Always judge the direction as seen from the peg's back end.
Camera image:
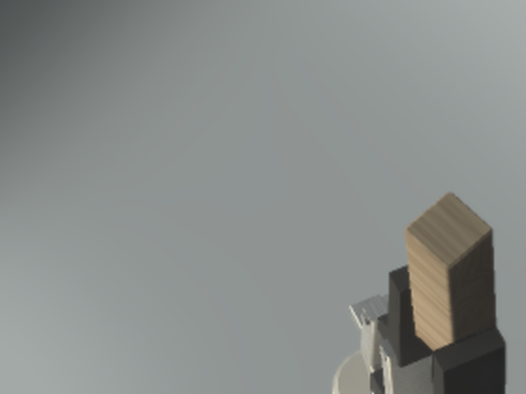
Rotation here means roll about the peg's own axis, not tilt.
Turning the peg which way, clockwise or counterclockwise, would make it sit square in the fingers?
counterclockwise

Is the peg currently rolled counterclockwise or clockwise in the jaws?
clockwise
